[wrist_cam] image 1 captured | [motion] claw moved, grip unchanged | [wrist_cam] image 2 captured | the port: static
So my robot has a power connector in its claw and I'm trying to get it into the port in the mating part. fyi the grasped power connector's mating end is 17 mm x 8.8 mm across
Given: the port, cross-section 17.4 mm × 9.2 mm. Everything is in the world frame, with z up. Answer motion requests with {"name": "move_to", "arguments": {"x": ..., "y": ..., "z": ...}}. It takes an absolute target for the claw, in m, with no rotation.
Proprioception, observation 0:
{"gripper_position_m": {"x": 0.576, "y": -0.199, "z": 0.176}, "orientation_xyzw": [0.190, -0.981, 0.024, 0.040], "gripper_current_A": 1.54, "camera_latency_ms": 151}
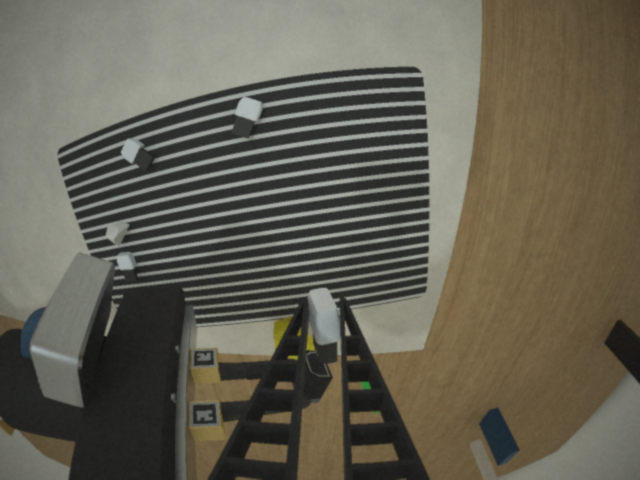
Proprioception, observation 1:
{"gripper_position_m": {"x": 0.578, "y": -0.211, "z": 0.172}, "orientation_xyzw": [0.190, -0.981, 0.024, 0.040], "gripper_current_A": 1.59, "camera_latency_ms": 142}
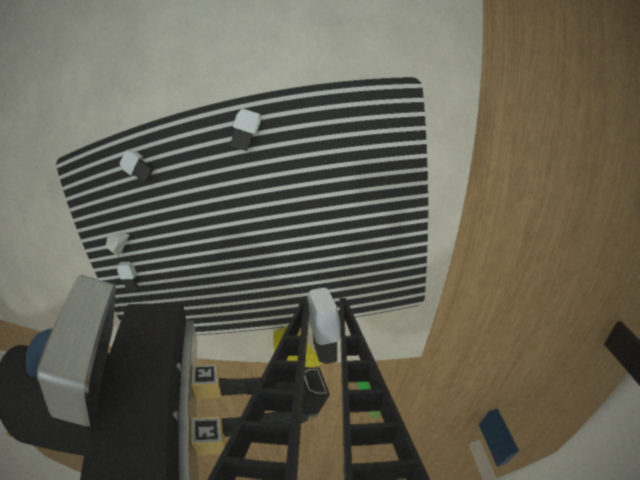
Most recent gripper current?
1.59 A

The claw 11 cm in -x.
{"name": "move_to", "arguments": {"x": 0.468, "y": -0.211, "z": 0.172}}
